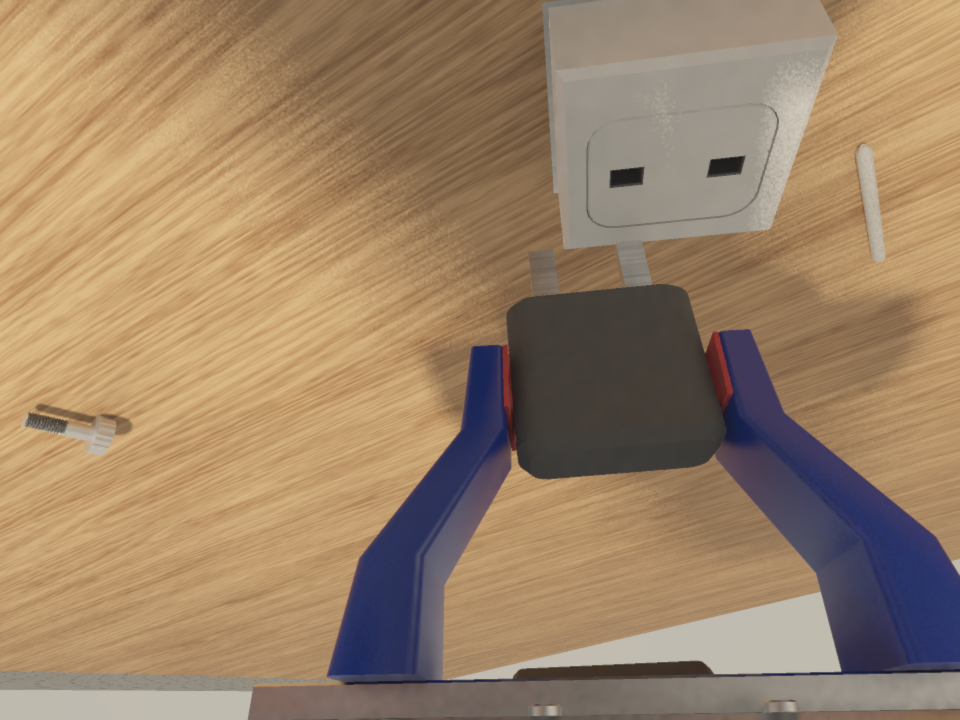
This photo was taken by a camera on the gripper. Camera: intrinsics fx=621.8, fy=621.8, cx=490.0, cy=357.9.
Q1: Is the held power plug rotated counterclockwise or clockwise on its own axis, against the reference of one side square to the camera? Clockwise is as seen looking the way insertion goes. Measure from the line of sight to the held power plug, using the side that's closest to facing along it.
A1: clockwise

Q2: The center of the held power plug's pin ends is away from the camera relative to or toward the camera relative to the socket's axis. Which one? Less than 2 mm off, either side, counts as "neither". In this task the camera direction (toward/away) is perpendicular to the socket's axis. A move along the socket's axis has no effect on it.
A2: away

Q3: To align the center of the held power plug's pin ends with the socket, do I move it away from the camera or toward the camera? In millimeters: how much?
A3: 15.3 mm toward

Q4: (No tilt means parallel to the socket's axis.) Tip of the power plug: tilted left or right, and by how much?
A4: Left by 2°

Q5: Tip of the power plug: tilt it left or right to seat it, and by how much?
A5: Right by 2°

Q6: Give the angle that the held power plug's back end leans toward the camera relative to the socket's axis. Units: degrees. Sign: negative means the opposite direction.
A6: 0

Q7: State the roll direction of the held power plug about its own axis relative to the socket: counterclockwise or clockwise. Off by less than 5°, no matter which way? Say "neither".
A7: neither

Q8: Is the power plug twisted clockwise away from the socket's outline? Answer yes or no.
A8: Yes

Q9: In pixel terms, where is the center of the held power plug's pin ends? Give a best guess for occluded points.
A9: (583, 249)

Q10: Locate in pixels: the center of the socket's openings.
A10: (675, 172)

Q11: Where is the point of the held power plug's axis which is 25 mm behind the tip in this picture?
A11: (598, 329)

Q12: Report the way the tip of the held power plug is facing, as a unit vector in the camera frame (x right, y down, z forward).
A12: [-0.05, -0.83, 0.55]

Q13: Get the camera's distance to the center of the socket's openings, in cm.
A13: 15.3 cm

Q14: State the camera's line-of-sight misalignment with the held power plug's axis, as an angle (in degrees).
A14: 48

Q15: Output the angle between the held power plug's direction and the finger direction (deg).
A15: 2

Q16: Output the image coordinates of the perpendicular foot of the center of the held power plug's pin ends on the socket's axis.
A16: (678, 182)

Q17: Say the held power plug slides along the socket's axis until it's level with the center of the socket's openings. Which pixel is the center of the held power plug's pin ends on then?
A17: (582, 239)
